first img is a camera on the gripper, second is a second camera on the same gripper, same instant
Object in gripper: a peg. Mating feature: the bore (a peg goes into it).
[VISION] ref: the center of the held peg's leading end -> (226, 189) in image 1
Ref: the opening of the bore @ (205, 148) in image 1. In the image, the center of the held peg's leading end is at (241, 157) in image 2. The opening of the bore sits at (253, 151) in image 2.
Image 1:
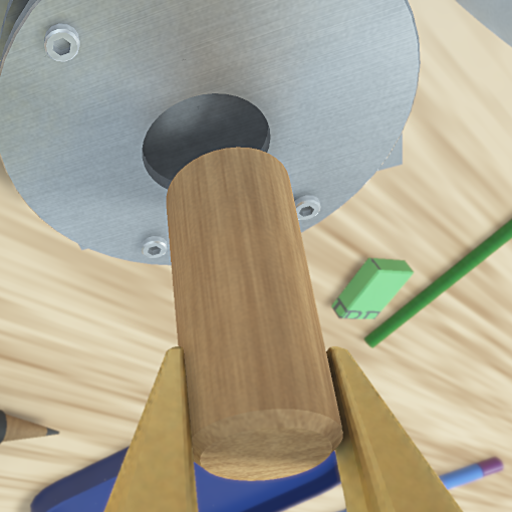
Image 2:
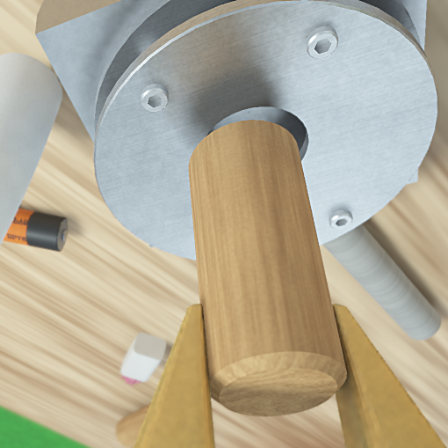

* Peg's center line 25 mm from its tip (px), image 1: (239, 284)
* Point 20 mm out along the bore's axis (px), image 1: (214, 220)
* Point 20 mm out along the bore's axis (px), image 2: (263, 213)
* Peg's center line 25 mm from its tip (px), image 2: (254, 241)
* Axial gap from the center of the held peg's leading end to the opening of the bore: 7.0 mm
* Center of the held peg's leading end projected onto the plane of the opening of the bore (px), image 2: (238, 136)
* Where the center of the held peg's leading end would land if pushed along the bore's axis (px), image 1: (222, 165)
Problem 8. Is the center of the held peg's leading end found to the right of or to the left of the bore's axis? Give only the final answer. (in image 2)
Left
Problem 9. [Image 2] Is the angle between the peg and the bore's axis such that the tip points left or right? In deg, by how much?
0.0°
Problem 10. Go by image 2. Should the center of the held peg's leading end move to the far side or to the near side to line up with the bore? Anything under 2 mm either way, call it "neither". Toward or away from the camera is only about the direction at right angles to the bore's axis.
Far side
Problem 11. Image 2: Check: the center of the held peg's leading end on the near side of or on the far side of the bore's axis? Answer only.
Near side
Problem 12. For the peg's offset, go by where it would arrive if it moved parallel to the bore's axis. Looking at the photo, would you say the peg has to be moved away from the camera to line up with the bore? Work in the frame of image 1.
No
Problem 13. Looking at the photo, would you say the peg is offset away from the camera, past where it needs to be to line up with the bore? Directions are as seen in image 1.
Yes
